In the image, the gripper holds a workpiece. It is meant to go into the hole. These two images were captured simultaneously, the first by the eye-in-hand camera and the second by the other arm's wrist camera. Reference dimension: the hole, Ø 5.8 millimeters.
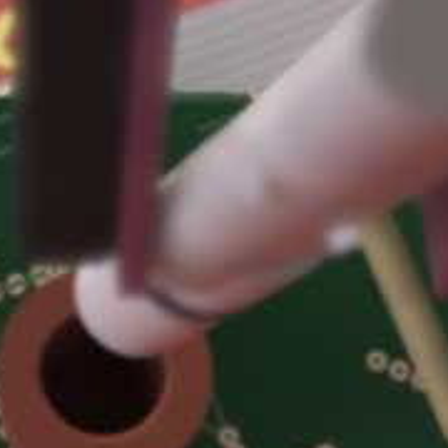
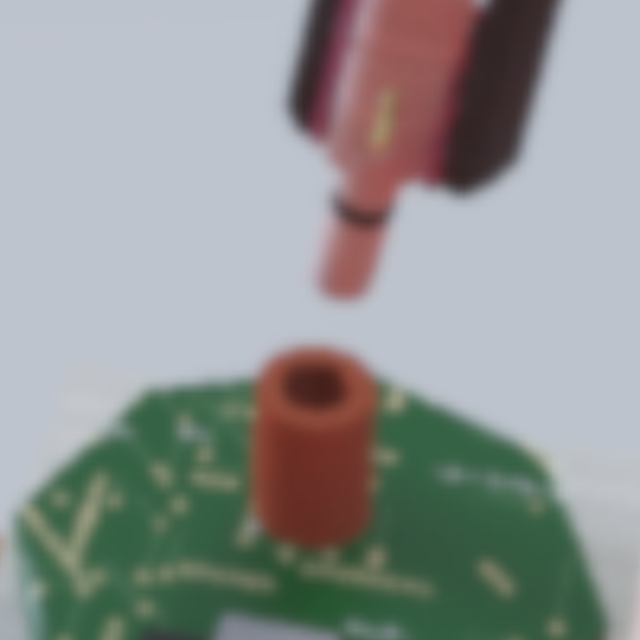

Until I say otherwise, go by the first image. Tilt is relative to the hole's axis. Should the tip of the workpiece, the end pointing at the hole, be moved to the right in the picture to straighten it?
Yes

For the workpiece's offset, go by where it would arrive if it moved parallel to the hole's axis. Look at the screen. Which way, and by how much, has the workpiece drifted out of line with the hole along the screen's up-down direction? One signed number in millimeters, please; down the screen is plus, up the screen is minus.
-1.9 mm

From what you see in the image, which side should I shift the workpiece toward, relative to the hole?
The left
